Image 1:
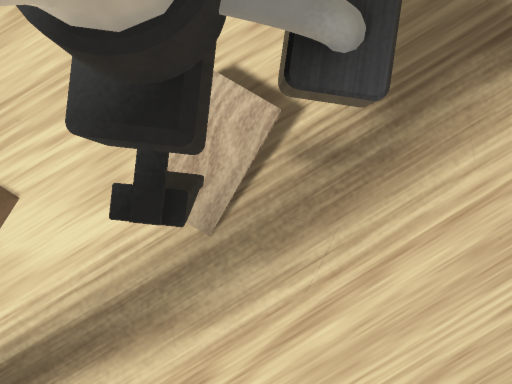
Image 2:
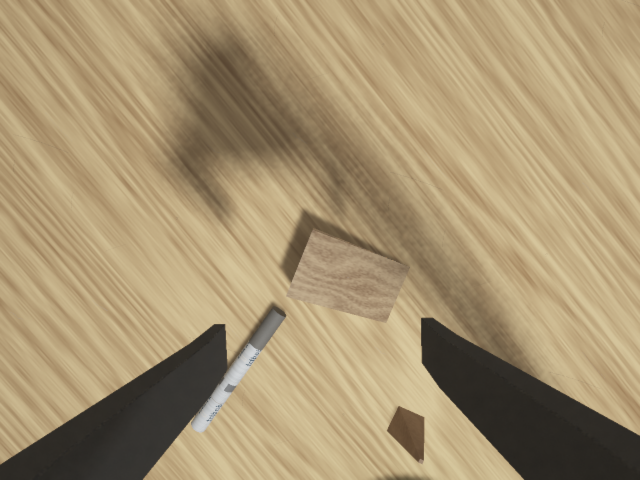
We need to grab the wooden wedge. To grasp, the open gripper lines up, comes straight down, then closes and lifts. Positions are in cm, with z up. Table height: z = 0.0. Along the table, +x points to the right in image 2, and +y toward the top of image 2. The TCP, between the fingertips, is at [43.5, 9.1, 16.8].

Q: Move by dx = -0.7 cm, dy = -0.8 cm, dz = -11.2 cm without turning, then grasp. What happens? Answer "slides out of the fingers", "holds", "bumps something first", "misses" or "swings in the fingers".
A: misses

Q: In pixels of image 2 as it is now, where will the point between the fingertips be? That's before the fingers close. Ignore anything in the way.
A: [313, 300]
